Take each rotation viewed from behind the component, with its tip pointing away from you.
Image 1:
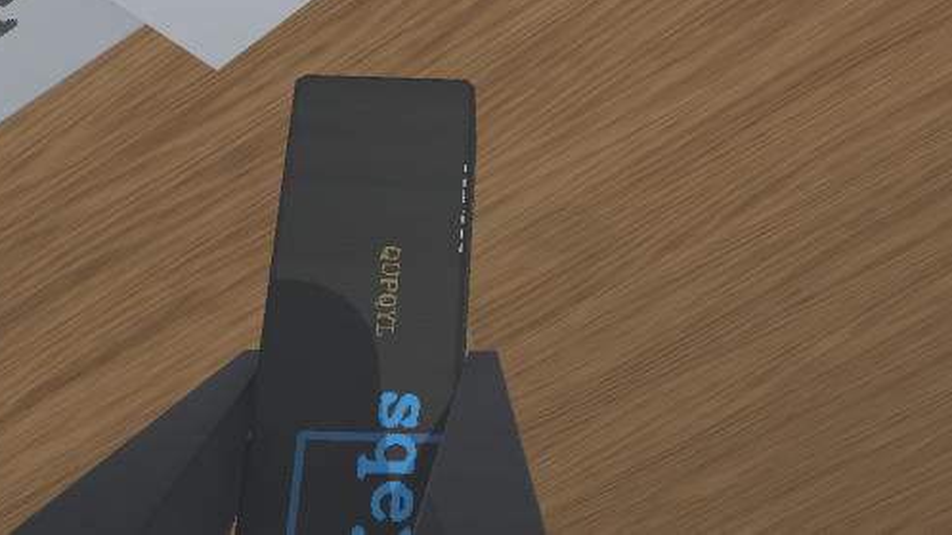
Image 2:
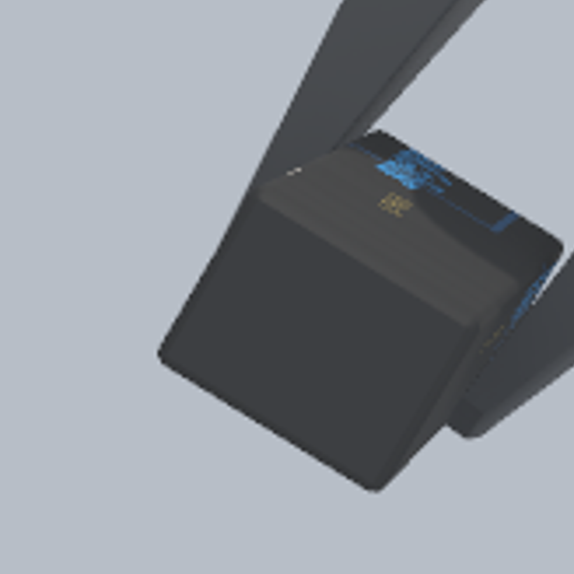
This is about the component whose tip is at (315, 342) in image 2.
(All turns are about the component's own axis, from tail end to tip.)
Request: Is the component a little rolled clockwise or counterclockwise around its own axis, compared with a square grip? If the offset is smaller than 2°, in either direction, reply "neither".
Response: clockwise
